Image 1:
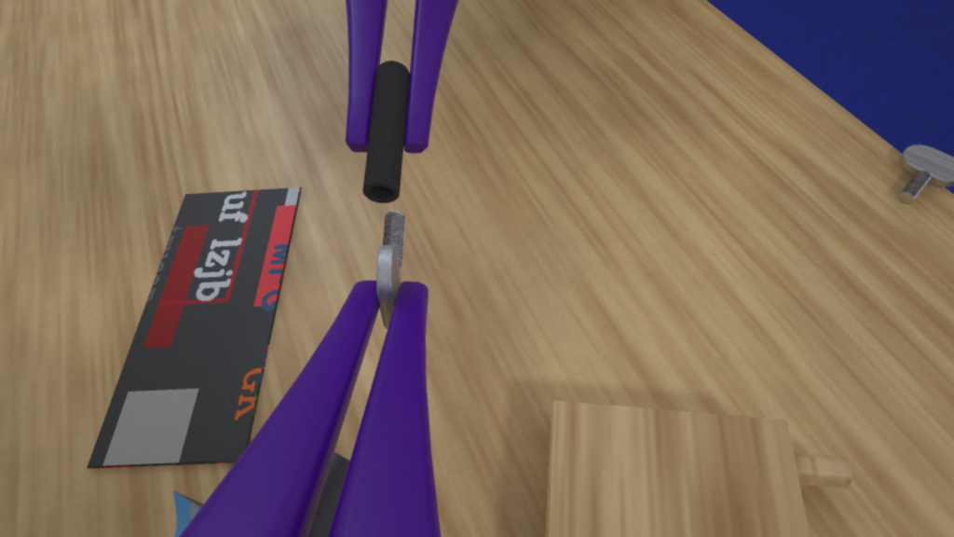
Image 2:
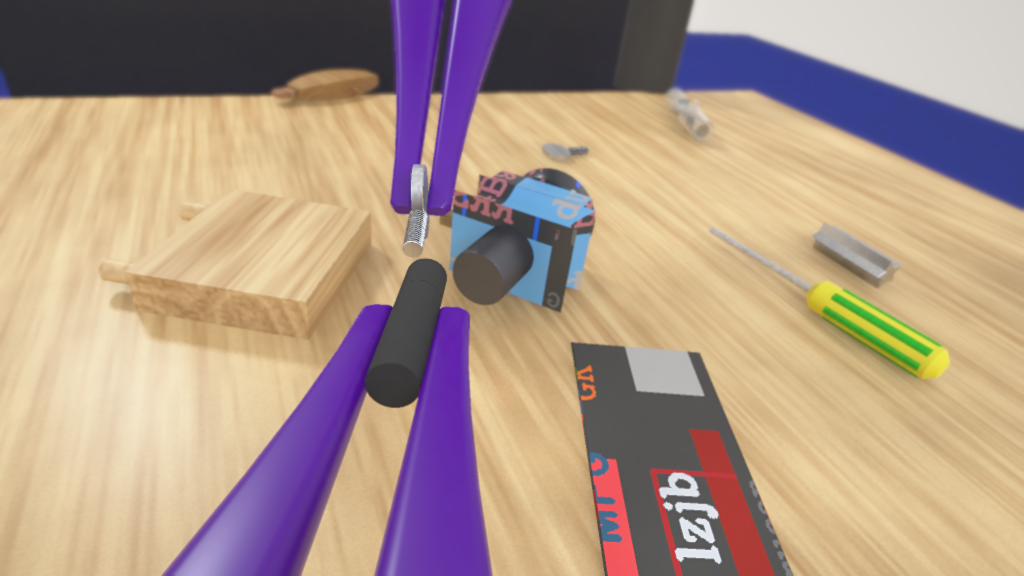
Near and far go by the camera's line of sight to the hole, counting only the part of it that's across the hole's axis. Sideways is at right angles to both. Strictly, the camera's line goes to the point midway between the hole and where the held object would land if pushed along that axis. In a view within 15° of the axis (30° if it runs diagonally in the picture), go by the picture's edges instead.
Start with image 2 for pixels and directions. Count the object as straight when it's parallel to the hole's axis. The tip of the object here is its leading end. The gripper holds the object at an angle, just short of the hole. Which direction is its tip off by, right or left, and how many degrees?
Right, 6 degrees
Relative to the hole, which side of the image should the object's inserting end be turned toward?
Left
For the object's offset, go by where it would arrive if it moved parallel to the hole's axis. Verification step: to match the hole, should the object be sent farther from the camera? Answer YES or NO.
YES
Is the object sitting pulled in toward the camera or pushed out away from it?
Pulled in toward the camera, 1.0 mm.
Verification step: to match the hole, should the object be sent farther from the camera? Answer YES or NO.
YES
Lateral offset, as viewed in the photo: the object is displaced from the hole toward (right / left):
Left
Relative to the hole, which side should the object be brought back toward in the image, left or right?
Right
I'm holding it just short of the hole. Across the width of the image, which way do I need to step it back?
To the right.
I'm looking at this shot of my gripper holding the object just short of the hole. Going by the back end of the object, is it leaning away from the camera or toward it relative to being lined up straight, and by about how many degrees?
Toward the camera, 11°
